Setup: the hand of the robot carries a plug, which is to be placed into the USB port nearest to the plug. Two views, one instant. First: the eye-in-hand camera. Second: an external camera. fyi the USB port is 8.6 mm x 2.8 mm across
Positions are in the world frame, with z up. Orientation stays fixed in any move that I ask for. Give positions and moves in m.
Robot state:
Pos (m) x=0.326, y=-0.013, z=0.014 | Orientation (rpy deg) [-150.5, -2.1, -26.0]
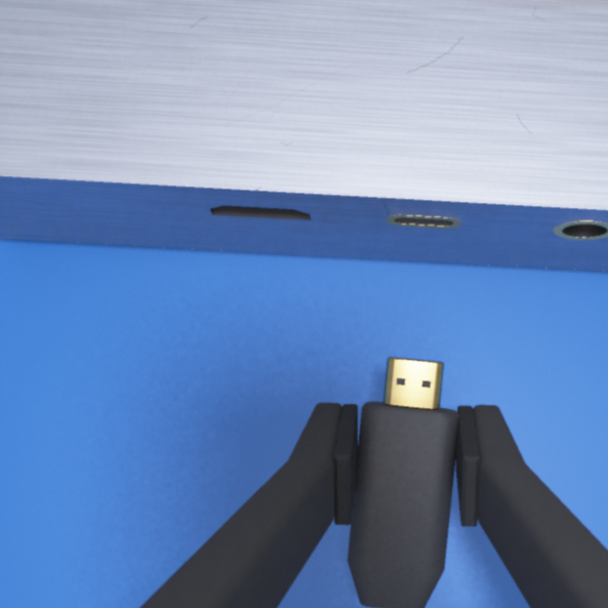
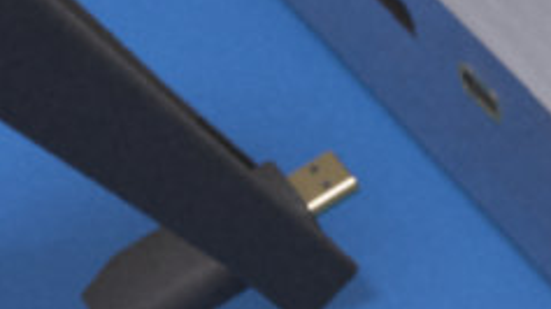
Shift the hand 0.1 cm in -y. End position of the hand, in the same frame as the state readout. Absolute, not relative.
x=0.326, y=-0.014, z=0.014
